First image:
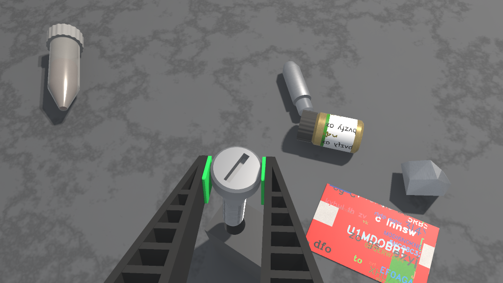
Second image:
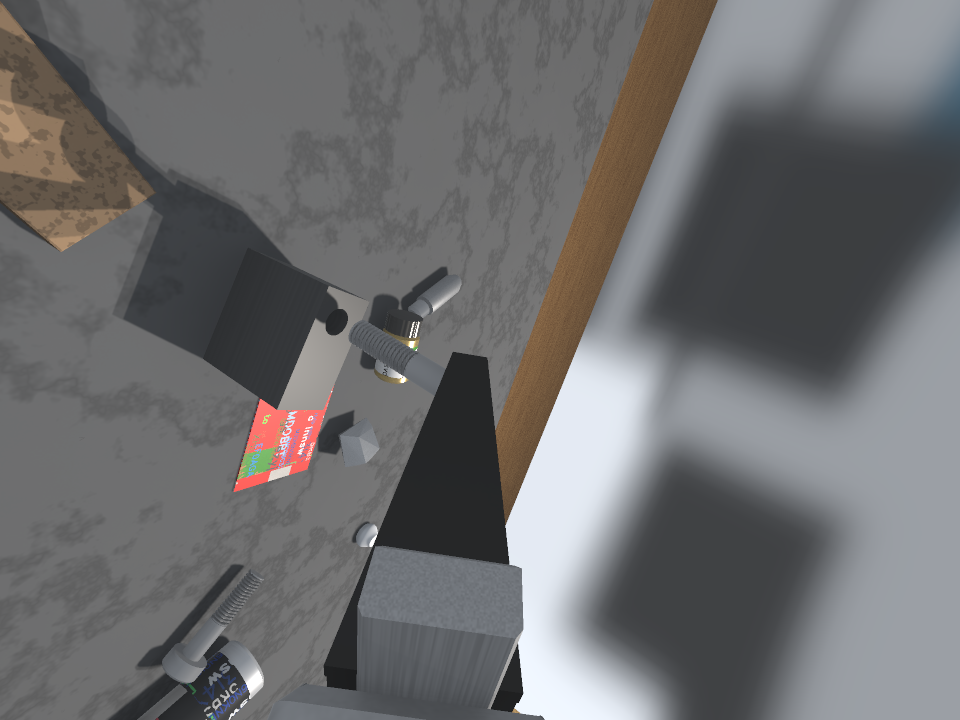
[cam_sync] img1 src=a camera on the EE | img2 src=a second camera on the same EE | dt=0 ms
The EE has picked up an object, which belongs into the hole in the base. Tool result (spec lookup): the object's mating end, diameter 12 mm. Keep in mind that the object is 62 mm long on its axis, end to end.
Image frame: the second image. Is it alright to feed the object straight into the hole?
No. Tilt the object's rear end 4 degrees toward the top of the picture and 5 degrees toward the viewer, pivoting on its leading end. Move the object 0.6 mm toward the bottom of the picture and 0.6 mm toward the viewer. Then slide it straight in.
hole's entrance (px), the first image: (234, 224)
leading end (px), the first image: (233, 216)
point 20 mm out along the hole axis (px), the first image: (231, 213)
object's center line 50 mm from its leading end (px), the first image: (235, 179)
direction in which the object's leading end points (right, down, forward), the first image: [-0.07, 0.51, 0.85]
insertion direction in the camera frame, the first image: [0.04, 0.49, 0.87]
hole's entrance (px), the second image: (336, 322)
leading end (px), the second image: (358, 331)
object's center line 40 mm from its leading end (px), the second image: (430, 376)
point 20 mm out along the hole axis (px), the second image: (369, 339)
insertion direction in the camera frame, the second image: [-0.83, -0.40, 0.39]
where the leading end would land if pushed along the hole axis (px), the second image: (338, 321)
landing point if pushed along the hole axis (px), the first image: (234, 223)

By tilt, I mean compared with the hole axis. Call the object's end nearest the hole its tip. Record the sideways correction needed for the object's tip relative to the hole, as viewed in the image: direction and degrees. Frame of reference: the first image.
Right, 7°

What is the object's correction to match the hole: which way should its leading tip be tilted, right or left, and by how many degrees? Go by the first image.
Right, 7 degrees
